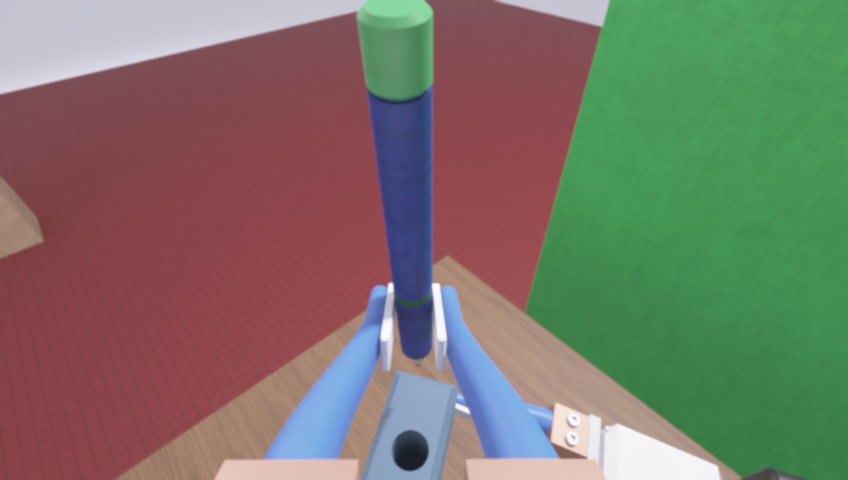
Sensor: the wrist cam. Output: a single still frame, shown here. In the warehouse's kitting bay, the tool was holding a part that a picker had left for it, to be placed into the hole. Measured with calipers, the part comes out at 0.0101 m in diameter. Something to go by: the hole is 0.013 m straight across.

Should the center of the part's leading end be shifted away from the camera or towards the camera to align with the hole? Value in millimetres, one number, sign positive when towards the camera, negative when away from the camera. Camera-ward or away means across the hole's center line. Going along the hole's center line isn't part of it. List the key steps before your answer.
Leading end at [417, 365], hole at [410, 450]
Gap along the axis ≈ 16.6 mm
Pushed straight in, it lands at [419, 383]
Its miss has a component of 64.1 px away from the camera
Scale that way ≈ 2.87 px/mm
Offset = 64.1 / 2.87 = 22.3 mm
Answer: +22.3

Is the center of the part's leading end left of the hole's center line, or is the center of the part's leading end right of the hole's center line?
right

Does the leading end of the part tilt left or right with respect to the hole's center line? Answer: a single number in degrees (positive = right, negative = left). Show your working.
Leading end at [417, 365]
50 mm back along its center line: [412, 284]
If it were straight, that would be at [412, 283]
The difference has a component of 0.4 px right
At about 3.93 px/mm, that's 0.4 / 3.93 = 0.1 mm
Its rear end leans asin(0.1 / 50) = 0° that way
Answer: 0

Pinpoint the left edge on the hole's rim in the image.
[391, 452]

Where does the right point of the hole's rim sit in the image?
[428, 447]

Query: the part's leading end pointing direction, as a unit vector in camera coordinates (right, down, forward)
[0.02, 0.65, 0.76]

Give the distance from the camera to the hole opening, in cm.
15.6 cm

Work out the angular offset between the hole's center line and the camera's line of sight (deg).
14 deg

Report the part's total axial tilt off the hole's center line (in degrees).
0 deg

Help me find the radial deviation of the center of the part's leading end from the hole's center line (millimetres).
23.1 mm
